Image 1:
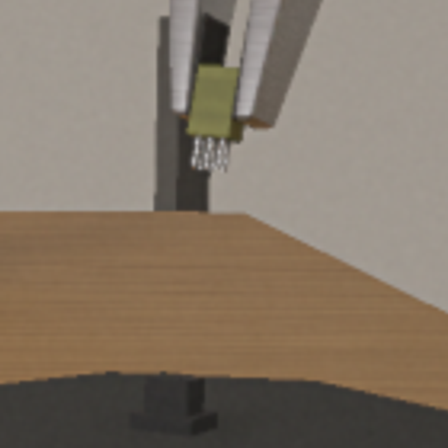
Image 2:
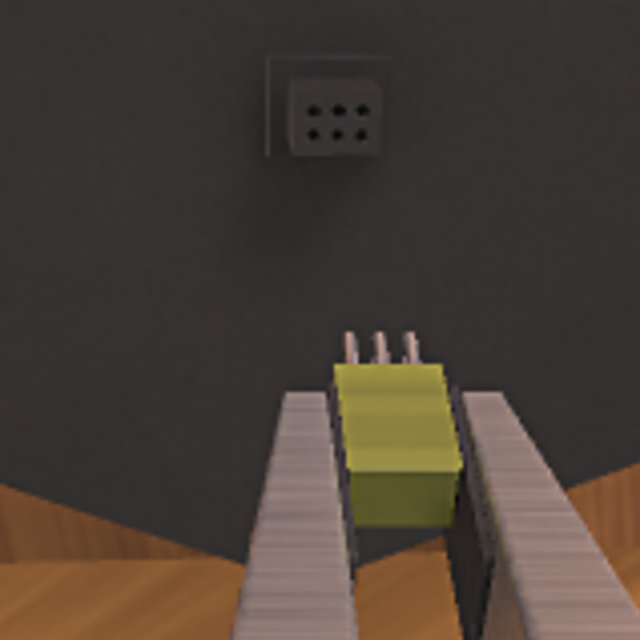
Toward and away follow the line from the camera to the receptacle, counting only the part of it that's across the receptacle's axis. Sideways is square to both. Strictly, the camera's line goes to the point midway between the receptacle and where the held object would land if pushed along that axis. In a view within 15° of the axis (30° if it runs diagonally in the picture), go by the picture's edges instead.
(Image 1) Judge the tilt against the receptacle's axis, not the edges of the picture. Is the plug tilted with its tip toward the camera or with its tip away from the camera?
It's tilted 11° with its tip toward the camera.

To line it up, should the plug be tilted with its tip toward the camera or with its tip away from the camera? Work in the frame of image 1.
Tilt it 11° with its tip away from the camera.

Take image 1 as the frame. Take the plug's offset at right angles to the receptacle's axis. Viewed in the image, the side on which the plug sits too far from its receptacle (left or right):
Right

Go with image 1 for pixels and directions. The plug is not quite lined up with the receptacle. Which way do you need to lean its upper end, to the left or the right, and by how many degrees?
To the left, 8°

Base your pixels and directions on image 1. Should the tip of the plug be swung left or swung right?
It should be swung right.

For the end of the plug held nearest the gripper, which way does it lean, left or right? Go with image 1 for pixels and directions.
right

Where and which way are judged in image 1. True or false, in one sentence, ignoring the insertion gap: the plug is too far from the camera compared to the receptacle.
True, it is too far from the camera.
